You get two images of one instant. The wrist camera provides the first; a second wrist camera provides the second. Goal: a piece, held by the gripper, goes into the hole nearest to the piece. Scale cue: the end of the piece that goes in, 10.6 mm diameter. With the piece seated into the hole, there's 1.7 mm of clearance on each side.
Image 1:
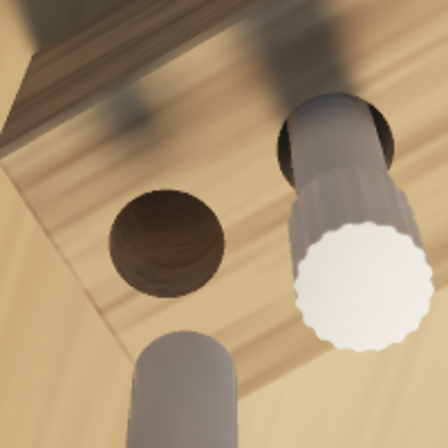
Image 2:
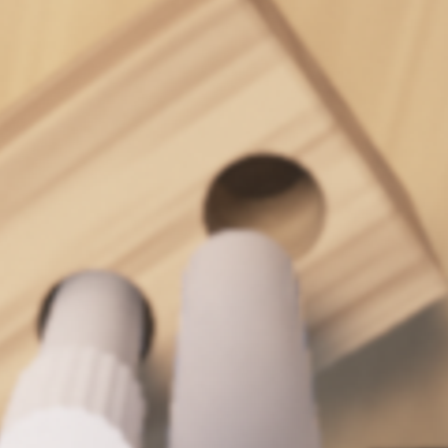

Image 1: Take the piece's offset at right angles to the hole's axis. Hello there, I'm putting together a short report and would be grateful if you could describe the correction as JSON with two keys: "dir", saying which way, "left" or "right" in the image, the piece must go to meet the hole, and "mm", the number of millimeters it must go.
{"dir": "left", "mm": 3.0}

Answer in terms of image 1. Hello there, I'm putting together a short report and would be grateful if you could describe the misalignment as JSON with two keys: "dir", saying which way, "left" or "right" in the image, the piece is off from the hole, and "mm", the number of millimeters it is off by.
{"dir": "right", "mm": 3.0}

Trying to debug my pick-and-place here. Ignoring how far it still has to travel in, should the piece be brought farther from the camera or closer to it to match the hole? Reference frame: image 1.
Closer

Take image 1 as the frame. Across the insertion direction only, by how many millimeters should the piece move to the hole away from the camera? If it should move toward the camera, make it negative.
-1.6 mm
